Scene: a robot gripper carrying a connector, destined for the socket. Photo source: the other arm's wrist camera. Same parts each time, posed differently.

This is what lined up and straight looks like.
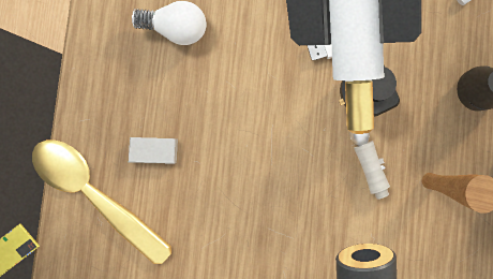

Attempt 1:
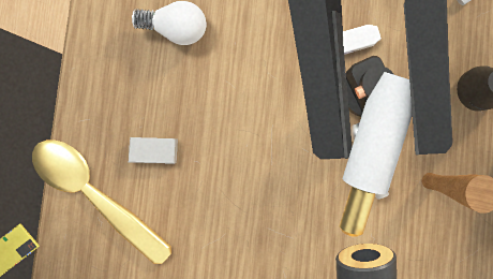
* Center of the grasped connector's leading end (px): (350,232)

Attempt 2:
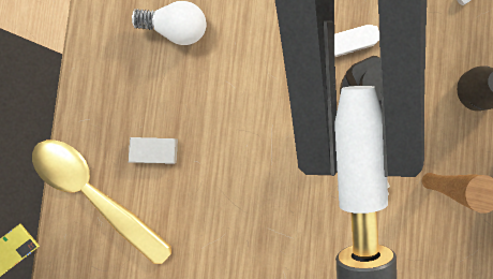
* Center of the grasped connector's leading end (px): (366,254)

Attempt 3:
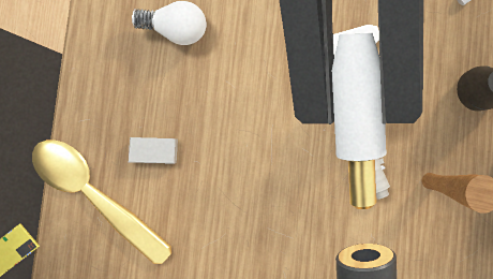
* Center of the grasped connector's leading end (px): (363,206)

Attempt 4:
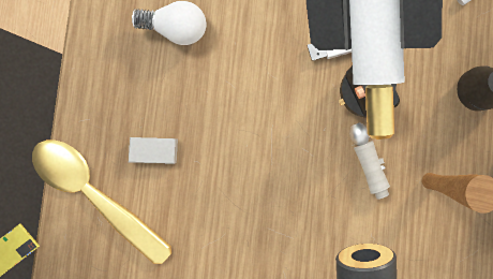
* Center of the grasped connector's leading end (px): (381,137)

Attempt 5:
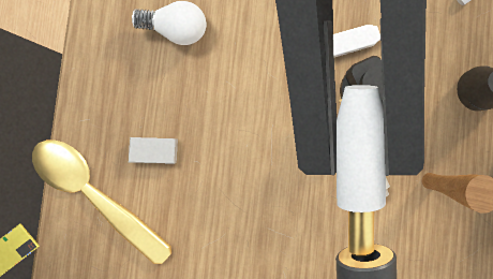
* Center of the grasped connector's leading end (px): (361,252)

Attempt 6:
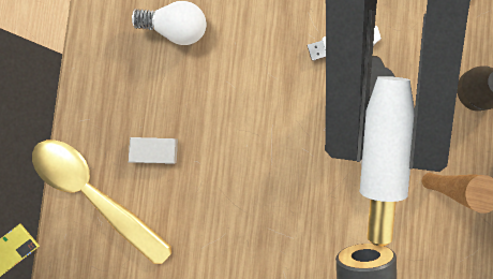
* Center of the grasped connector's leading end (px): (379,242)

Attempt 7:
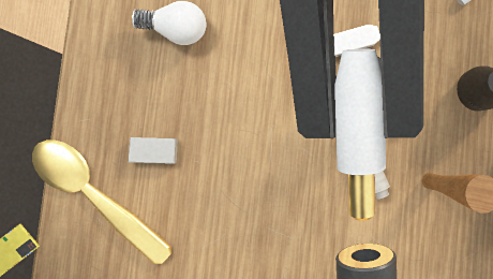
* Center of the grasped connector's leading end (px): (362,217)
